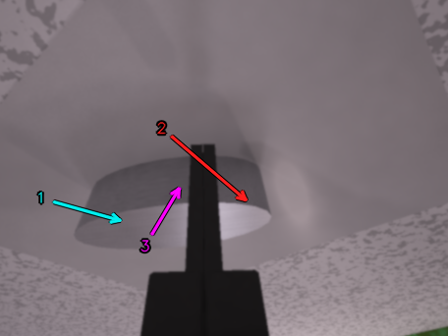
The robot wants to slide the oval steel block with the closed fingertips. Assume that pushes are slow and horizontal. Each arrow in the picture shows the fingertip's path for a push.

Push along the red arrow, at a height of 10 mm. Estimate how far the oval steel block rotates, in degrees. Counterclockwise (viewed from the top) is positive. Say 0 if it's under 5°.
-33
